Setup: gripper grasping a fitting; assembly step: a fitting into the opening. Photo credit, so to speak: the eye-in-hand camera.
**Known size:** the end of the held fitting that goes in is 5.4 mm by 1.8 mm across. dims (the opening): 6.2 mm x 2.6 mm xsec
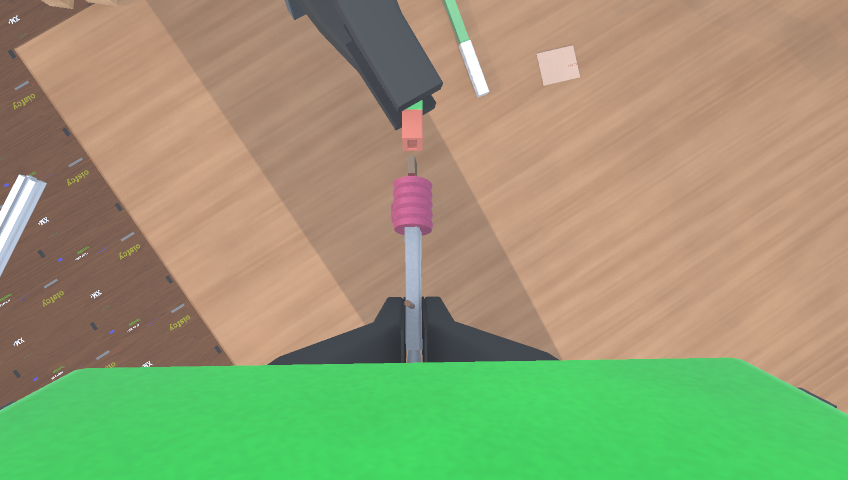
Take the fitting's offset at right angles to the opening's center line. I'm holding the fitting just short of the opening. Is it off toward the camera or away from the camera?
It's off toward the camera.
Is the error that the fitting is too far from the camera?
No
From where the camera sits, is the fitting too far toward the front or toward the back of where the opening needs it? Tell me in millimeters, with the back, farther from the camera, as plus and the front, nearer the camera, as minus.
-8 mm
